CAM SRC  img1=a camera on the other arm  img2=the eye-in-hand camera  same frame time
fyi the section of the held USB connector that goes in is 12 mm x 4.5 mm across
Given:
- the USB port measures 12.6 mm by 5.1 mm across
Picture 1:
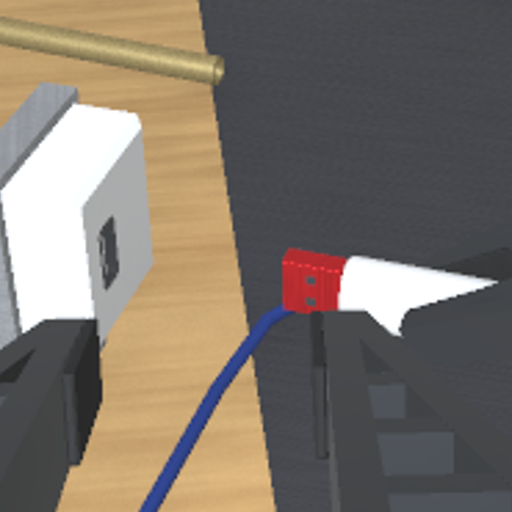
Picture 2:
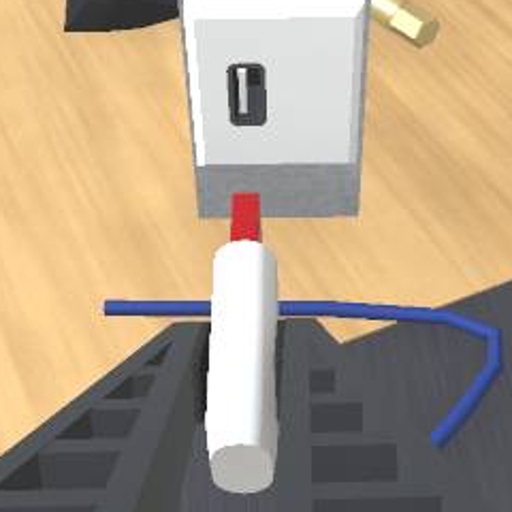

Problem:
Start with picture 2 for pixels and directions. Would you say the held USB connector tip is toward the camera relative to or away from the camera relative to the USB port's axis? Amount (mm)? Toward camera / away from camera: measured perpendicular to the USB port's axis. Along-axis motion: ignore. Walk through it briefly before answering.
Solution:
Picture 2: tip at [247, 218], USB port at [247, 95]
Picture 1: tip at [285, 278], USB port at [108, 253]
Let g be the gap along the axis, d the offset away from picture 2's camera, and s the offset to the right in picture 2
s ≈ 0.7 mm
In picture 2 it looks 20.5 mm out along the axis: 0.59 g + 0.8 d = 20.5
In picture 1 it looks 33.8 mm out along the axis: 0.93 g + 0.22 d + 0.29 s = 33.8
Solving: g = 36.4 mm, d = -1.2 mm
Final answer: 1.2 mm toward

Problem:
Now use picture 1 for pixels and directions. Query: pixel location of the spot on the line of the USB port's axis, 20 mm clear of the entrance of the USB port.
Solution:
[204, 271]

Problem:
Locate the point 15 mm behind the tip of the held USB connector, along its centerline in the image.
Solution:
[361, 293]

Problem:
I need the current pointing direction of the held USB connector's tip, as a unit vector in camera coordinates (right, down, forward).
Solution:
[-0.94, -0.18, 0.28]

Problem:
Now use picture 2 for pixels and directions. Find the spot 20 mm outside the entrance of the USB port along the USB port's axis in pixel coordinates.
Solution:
[245, 162]

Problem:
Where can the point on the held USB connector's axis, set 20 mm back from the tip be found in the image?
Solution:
[245, 306]

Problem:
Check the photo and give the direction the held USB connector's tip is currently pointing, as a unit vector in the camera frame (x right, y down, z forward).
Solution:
[0.00, -0.72, 0.69]

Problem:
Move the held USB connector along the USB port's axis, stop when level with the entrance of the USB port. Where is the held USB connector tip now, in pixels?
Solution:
[250, 89]

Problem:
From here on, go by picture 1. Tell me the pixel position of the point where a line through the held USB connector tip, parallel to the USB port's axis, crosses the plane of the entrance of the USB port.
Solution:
[109, 245]

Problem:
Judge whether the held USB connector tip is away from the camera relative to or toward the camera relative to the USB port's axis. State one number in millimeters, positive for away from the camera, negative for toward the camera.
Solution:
-0.3
